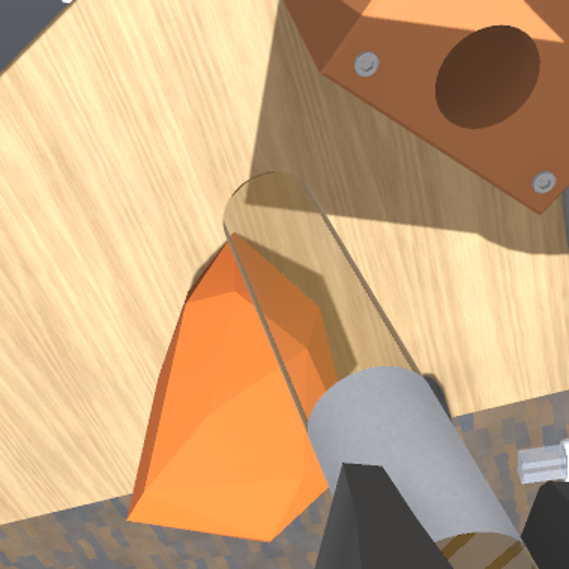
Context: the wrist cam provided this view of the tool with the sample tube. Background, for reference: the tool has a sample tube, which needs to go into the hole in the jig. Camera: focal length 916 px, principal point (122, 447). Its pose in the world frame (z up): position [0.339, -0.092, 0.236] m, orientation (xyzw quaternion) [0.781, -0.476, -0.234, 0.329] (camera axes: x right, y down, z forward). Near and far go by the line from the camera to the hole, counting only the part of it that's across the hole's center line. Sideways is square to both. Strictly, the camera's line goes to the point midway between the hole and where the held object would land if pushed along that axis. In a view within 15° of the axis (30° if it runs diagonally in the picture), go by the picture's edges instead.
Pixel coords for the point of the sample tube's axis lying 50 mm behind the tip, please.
(350, 377)
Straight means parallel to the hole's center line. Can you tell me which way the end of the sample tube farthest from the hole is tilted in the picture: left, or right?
Right
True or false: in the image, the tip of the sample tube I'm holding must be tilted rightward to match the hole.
True
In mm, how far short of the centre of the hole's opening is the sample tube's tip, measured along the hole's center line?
7.6 mm
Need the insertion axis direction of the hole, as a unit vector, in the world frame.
[-0.13, 0.01, -0.99]
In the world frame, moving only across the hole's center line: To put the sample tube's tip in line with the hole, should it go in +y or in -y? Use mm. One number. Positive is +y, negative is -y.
-23.8
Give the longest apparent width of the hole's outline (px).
117 px
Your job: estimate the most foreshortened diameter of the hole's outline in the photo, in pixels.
90 px
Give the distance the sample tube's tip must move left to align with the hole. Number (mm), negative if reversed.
-42.6
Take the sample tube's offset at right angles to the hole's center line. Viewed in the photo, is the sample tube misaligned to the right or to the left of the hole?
Left
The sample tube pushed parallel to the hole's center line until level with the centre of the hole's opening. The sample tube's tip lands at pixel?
(262, 194)
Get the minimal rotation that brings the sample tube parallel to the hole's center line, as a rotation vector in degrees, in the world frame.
[-6, -2, 1]
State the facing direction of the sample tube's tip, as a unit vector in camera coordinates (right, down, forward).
[-0.12, -0.66, 0.74]
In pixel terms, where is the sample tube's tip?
(267, 213)
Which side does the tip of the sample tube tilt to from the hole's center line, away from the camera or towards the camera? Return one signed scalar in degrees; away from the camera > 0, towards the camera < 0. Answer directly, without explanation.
-4
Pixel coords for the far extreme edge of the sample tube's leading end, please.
(287, 243)
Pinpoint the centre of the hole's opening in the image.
(487, 78)
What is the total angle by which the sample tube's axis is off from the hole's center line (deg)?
6 deg
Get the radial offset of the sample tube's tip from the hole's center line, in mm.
42.8 mm
